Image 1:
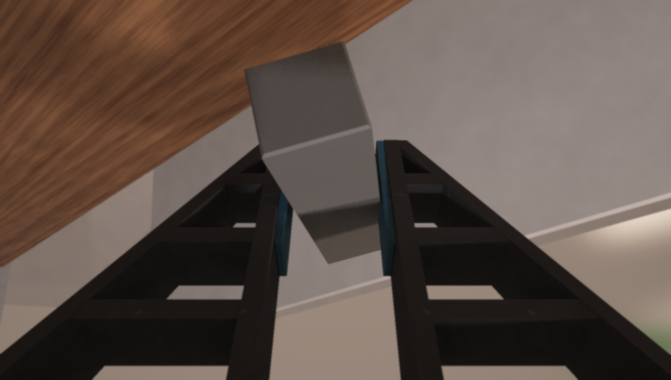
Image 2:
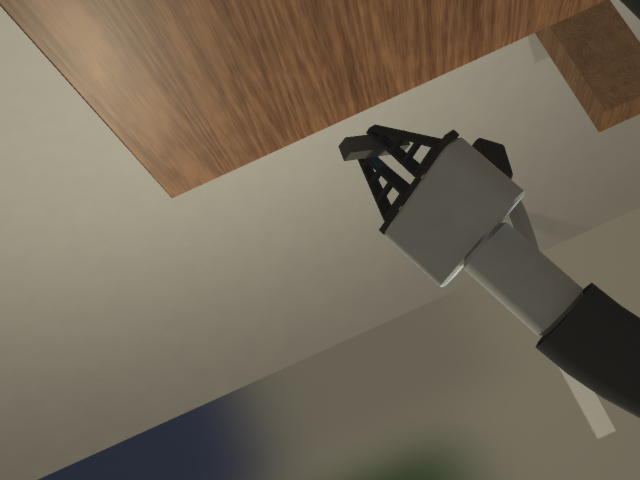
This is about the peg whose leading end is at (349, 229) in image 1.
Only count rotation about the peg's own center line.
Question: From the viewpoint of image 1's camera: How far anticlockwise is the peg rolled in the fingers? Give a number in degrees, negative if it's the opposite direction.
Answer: 14

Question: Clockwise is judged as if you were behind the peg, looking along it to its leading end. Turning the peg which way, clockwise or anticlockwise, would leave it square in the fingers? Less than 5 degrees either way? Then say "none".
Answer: clockwise

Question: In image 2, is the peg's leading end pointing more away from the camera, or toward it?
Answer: toward

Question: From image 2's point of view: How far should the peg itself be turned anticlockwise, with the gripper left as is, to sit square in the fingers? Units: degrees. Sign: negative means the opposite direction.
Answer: 14

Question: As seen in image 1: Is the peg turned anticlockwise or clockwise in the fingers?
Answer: anticlockwise
